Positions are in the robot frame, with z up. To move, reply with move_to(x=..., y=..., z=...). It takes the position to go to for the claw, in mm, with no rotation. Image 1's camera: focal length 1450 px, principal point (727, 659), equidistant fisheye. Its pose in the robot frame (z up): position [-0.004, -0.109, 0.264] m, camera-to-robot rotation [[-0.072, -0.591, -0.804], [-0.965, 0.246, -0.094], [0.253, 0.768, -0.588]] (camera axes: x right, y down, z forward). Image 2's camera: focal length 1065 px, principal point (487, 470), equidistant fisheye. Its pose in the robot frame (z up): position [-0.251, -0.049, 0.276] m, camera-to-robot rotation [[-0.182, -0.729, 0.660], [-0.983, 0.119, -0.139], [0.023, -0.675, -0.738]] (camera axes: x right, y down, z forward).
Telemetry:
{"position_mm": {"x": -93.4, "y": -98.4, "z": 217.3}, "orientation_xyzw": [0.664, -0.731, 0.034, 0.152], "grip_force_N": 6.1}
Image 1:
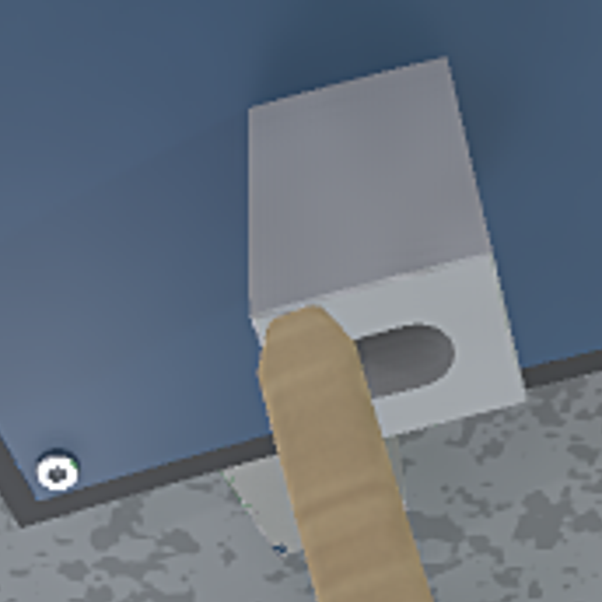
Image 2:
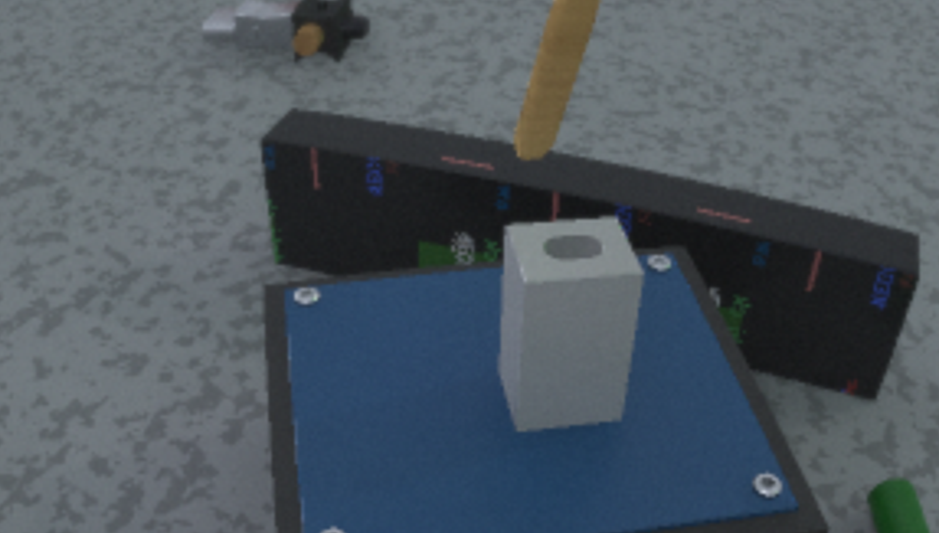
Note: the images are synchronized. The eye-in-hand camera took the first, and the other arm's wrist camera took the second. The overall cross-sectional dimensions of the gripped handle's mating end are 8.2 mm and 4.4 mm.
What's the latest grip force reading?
6.1 N
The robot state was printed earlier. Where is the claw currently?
{"x": -93.4, "y": -98.4, "z": 217.3}
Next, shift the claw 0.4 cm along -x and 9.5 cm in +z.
move_to(x=-97.4, y=-98.4, z=312.3)
